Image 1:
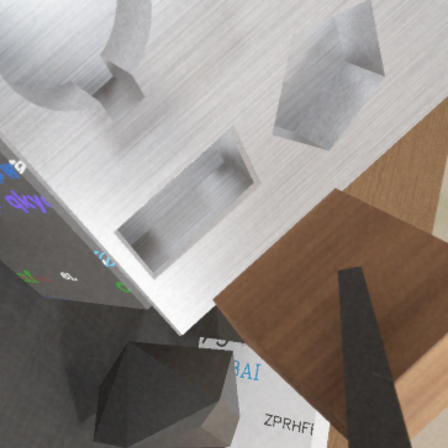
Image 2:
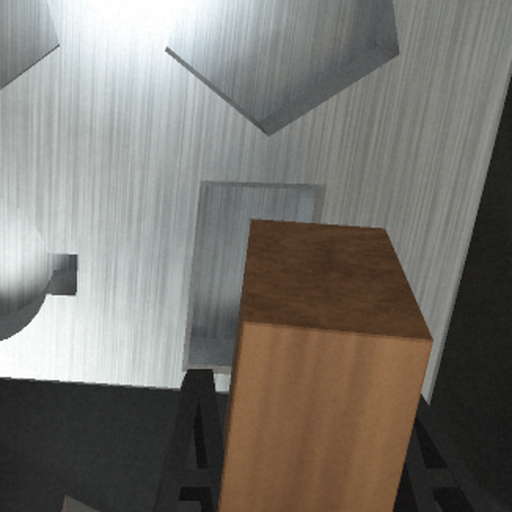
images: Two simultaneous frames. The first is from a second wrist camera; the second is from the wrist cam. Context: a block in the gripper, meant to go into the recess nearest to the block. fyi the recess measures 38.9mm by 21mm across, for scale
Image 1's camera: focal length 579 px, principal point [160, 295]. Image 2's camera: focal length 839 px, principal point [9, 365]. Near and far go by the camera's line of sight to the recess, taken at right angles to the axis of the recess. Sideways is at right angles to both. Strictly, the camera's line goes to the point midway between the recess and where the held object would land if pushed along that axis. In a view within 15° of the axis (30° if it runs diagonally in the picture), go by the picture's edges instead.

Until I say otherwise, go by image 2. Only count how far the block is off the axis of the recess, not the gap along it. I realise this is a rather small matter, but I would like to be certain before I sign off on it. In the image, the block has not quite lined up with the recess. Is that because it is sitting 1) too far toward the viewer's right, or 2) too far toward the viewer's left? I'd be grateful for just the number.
1
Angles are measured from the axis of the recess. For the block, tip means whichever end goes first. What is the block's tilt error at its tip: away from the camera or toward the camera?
The tip is off by 3° away from the camera.
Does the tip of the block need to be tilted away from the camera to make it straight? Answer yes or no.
no
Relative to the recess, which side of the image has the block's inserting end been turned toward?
Right
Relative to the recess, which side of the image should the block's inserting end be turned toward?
Left
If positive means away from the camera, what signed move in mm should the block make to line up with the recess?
+1.9 mm
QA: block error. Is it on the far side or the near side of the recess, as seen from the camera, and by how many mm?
Near side, 1.9 mm
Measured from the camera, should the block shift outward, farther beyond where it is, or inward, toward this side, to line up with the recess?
Outward
